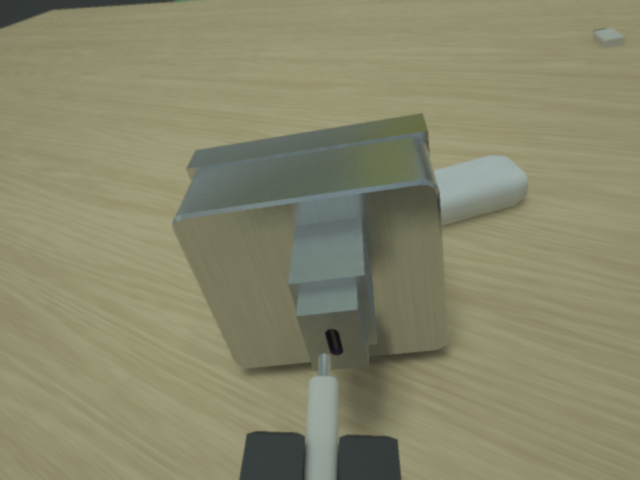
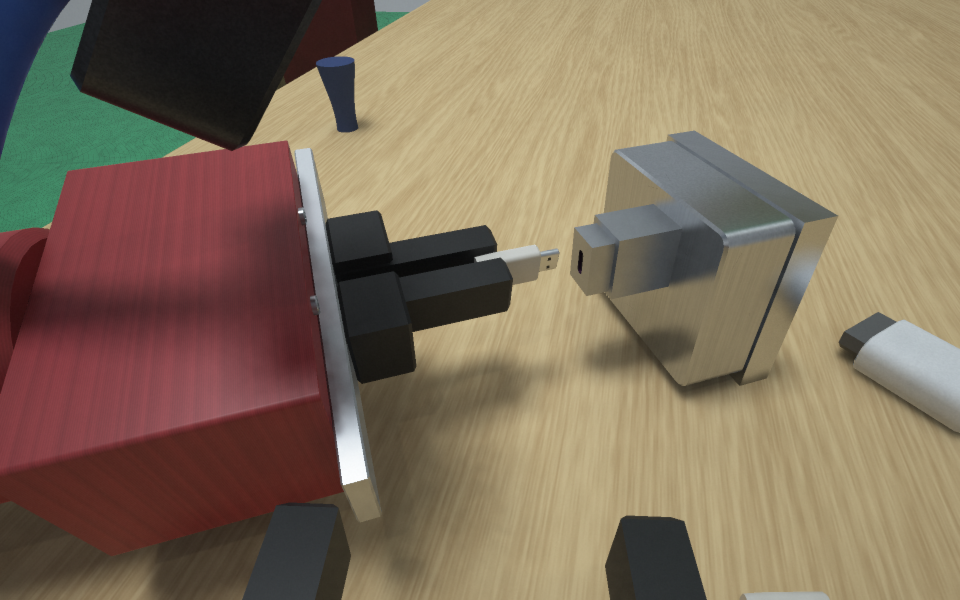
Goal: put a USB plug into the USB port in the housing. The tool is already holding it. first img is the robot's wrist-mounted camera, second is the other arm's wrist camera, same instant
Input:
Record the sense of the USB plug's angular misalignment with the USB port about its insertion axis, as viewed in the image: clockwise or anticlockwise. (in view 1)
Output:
clockwise
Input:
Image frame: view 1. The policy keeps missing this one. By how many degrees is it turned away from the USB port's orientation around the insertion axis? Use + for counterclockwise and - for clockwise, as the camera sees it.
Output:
-12°
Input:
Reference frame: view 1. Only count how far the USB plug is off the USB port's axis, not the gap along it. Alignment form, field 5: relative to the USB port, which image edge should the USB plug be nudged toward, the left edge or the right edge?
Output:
Right edge
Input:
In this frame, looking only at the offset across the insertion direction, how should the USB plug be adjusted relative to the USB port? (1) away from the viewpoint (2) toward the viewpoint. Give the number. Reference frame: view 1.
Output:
1
